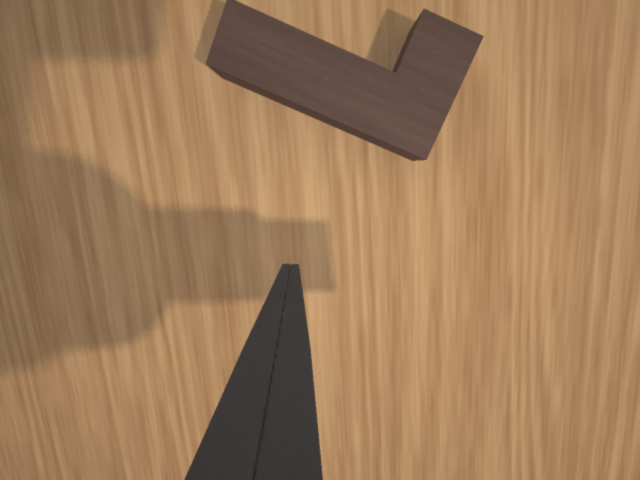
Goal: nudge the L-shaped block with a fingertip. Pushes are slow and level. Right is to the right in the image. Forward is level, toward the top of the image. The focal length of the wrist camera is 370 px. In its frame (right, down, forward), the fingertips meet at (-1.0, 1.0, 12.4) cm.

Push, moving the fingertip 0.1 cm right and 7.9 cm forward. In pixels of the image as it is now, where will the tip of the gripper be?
(292, 10)

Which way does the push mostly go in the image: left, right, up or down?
up

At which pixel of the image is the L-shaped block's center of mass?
(350, 83)

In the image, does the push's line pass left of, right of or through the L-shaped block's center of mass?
Left of it

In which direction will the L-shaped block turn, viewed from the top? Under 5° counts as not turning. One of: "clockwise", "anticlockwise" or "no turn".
clockwise
